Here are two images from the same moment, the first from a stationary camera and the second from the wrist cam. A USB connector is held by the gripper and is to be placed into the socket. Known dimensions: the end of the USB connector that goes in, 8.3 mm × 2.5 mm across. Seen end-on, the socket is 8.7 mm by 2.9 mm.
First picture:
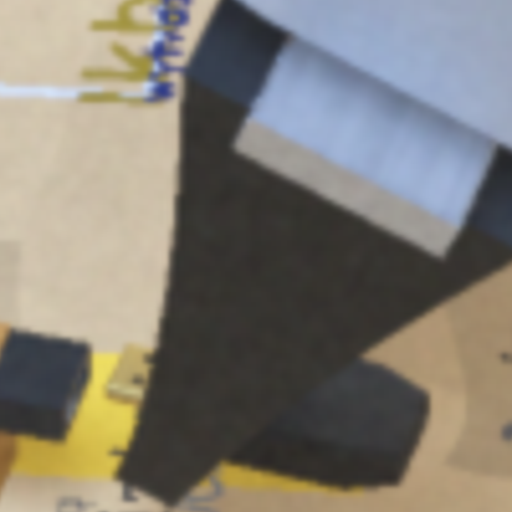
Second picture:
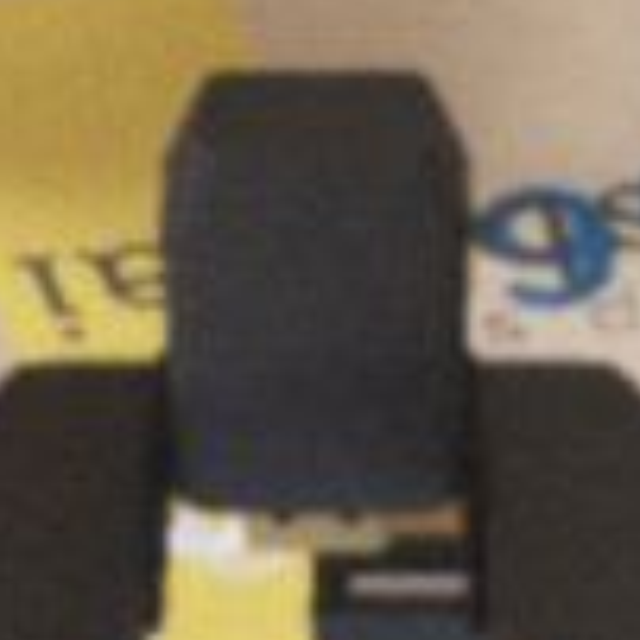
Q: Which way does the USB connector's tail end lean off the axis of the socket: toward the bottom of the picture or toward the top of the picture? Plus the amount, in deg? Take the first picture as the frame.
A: 2° down
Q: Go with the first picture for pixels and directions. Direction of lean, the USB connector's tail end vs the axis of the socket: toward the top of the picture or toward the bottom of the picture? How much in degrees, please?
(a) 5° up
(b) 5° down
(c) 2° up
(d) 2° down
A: d
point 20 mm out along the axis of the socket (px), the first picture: (246, 424)
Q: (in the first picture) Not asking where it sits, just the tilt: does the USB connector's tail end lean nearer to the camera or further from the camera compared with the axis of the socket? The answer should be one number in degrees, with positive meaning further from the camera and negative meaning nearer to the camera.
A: -3
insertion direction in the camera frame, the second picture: [0.06, 0.69, 0.72]
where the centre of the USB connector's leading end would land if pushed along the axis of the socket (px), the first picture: (90, 366)
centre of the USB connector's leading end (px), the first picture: (115, 370)
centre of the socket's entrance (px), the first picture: (77, 393)
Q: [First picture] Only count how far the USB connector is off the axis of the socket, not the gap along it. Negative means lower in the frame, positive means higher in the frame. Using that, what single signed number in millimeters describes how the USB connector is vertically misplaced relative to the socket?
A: +3.3 mm
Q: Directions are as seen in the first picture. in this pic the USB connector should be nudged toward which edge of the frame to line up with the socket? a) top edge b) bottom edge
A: b
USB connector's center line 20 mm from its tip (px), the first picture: (281, 408)
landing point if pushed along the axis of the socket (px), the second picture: (320, 566)
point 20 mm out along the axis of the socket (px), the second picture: (393, 356)
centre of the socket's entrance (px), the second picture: (410, 574)
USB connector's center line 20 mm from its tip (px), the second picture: (316, 315)
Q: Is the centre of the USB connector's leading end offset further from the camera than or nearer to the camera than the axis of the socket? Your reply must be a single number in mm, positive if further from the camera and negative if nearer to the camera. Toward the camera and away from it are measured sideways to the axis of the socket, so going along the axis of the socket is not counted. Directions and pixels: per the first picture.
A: 3.9
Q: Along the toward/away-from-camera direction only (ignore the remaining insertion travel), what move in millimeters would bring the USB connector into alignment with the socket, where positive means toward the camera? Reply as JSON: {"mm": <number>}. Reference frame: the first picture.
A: {"mm": 3.9}
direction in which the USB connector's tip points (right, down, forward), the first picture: [-0.94, -0.24, 0.26]
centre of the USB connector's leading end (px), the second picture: (316, 536)
